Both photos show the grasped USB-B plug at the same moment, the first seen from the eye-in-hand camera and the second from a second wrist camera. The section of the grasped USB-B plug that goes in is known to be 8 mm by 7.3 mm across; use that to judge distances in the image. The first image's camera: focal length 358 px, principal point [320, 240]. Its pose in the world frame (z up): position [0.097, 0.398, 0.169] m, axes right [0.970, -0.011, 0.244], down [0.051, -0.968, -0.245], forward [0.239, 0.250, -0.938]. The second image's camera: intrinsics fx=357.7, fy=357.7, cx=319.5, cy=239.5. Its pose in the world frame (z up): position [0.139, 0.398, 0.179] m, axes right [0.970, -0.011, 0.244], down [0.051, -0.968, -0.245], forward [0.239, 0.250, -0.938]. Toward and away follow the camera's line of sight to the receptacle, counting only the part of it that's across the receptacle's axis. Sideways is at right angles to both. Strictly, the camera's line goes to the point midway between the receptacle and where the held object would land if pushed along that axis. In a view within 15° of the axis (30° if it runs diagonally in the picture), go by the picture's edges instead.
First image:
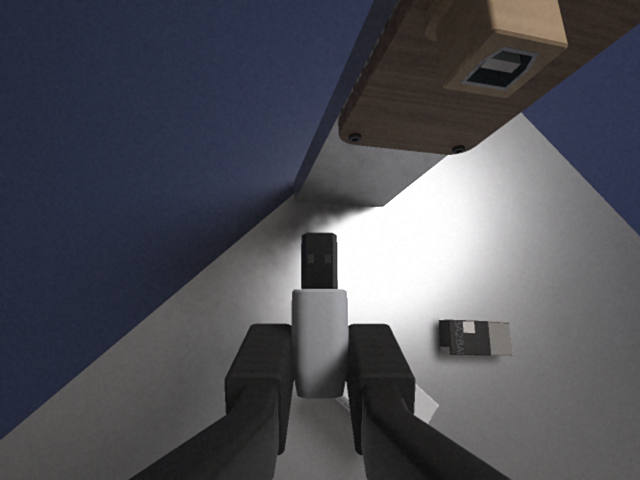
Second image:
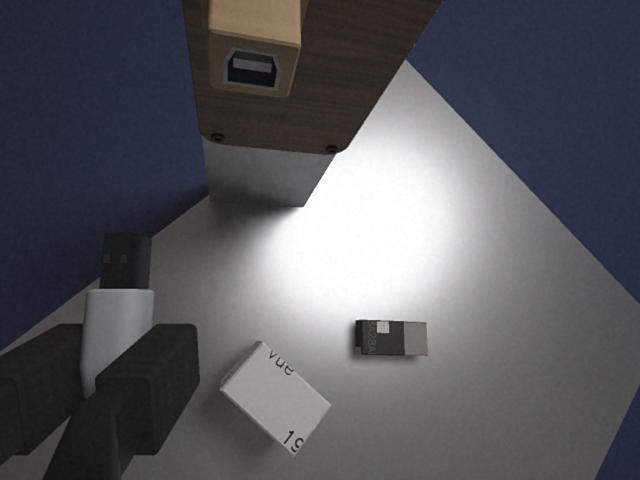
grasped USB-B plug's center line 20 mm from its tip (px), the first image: [319, 327]
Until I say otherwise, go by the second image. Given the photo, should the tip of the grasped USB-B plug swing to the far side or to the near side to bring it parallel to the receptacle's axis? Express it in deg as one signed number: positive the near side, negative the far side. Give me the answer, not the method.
-5
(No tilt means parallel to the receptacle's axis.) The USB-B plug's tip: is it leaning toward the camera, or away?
toward
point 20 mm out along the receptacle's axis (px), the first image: [520, 177]
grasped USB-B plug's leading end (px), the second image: [126, 235]
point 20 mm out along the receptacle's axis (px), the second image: [249, 177]
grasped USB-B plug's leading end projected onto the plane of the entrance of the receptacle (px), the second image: [136, 144]
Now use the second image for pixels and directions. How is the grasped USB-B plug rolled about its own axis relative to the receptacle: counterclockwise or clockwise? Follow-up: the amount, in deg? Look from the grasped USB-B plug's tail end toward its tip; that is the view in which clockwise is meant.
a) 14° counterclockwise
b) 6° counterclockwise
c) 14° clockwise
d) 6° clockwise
a
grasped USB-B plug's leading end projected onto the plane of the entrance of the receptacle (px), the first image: [317, 144]
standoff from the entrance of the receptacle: 22.2 mm
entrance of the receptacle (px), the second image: [252, 69]
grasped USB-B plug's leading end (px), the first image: [319, 235]
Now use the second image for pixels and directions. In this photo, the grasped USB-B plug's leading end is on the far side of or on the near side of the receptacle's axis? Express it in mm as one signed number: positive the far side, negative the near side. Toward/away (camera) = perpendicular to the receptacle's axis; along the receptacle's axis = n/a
34.5
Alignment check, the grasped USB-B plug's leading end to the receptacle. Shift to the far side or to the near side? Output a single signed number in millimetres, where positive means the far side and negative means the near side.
-34.5
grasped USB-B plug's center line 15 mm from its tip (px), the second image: [120, 303]
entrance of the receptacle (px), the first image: [501, 69]
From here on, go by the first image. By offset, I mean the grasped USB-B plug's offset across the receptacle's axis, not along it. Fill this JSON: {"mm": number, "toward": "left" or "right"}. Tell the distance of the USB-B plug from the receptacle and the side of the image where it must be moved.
{"mm": 36.8, "toward": "right"}
